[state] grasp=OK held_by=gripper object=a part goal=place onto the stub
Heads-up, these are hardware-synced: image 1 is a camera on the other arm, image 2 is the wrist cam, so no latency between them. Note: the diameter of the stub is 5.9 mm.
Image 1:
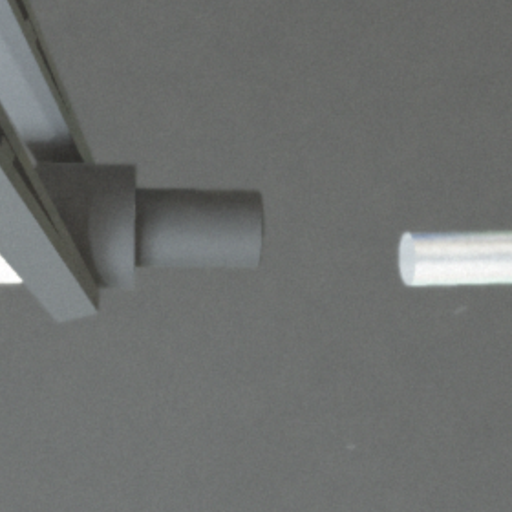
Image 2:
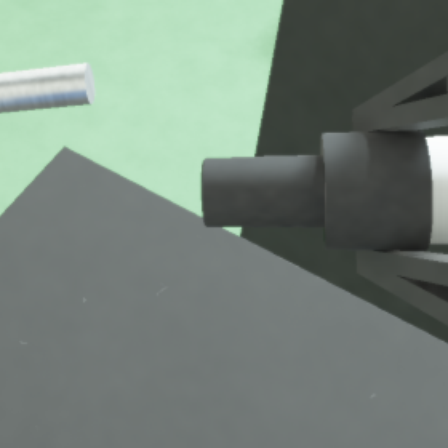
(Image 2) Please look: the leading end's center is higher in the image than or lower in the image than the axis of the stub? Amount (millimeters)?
17.1 mm lower

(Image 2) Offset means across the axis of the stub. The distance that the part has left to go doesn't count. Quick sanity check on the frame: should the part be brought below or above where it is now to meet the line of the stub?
Above

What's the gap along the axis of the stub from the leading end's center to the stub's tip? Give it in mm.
13.8 mm

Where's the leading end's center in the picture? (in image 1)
(259, 228)

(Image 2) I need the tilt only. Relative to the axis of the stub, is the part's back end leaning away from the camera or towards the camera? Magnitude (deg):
0°

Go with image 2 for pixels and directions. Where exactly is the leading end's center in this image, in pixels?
(204, 192)

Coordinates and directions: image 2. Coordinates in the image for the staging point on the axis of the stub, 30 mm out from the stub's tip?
(316, 59)

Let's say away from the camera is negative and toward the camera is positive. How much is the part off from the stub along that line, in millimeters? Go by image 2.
-8.8 mm

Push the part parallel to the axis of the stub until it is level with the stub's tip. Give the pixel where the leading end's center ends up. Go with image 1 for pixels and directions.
(361, 226)

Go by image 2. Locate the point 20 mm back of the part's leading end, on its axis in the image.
(353, 191)

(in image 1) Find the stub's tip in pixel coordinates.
(407, 258)

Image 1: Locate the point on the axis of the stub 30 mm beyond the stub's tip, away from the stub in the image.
(139, 265)

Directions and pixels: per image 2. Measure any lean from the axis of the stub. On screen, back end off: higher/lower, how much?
Lower, 3°

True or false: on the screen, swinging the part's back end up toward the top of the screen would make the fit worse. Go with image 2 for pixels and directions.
False

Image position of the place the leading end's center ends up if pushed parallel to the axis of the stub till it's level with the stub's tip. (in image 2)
(111, 197)

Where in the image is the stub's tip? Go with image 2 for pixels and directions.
(89, 83)

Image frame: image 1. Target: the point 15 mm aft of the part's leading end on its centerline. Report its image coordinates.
(144, 227)

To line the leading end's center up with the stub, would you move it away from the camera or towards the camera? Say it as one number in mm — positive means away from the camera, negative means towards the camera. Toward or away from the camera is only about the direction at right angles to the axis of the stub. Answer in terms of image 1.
-18.8

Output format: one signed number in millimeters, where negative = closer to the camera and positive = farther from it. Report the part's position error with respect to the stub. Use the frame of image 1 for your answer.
18.8
